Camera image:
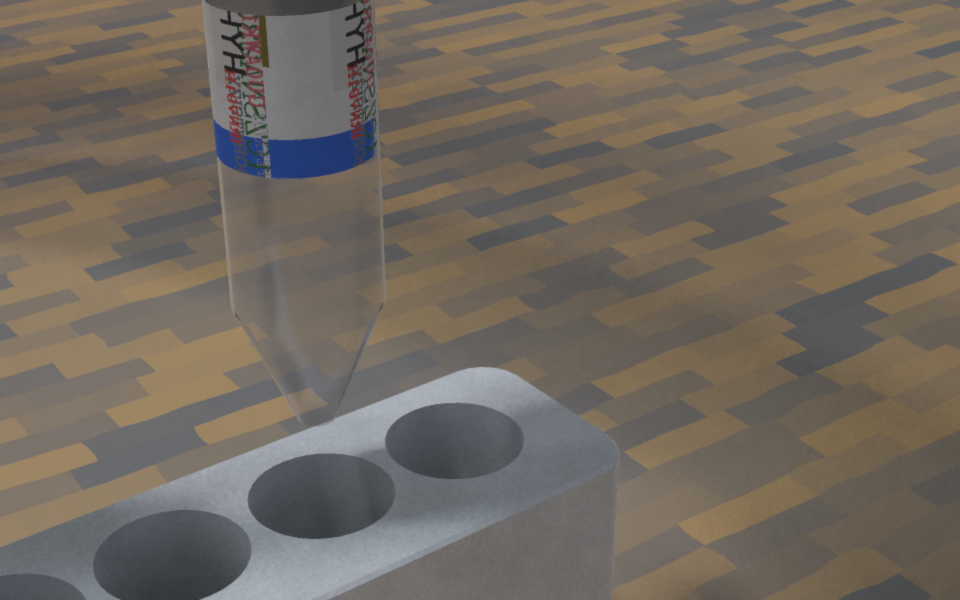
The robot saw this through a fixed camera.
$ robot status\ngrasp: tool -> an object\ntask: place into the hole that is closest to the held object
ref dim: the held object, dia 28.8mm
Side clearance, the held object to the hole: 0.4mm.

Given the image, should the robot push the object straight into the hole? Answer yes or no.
Yes. It's lined up and straight, so guide it straight in.
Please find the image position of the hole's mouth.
[321, 494]
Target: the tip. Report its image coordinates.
[316, 416]
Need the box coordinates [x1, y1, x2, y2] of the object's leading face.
[298, 406, 335, 426]
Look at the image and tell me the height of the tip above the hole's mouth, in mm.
18
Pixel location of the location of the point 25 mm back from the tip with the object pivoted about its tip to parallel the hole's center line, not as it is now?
[310, 303]
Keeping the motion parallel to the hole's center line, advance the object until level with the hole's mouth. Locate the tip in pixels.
[321, 494]
